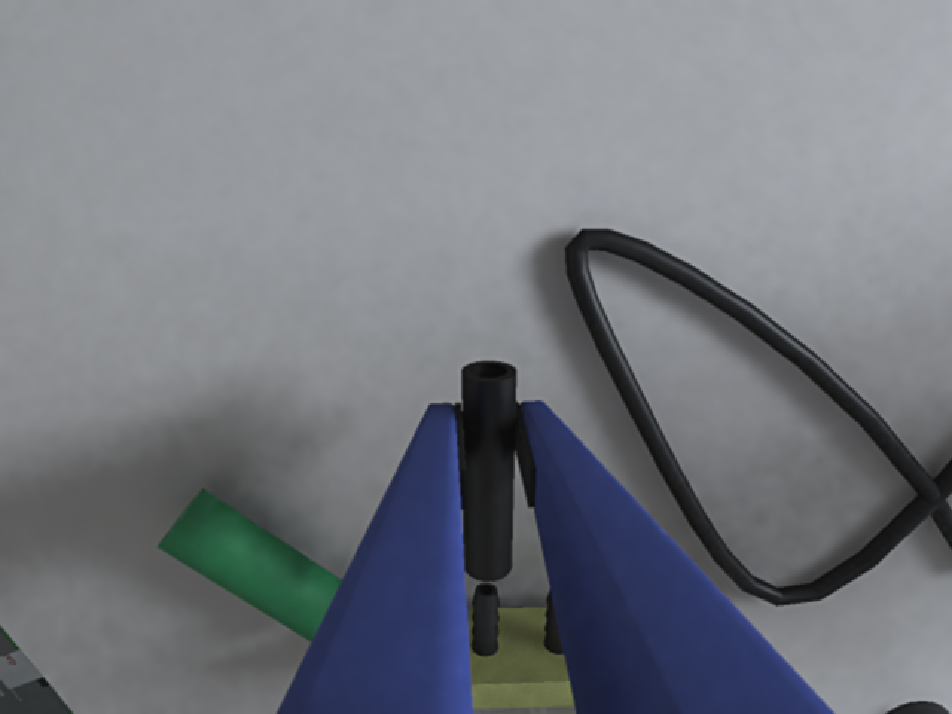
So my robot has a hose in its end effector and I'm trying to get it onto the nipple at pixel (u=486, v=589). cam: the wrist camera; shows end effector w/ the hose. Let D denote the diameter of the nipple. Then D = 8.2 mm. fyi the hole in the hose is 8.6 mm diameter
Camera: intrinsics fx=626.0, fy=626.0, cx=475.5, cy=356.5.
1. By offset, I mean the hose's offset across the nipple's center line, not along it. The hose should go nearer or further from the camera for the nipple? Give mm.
Further, 10.3 mm.

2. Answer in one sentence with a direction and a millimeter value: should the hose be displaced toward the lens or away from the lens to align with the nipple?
It should be displaced 10.3 mm away from the lens.

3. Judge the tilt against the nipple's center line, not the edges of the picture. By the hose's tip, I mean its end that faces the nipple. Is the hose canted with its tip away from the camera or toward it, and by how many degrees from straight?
Tip away from the camera, 2°
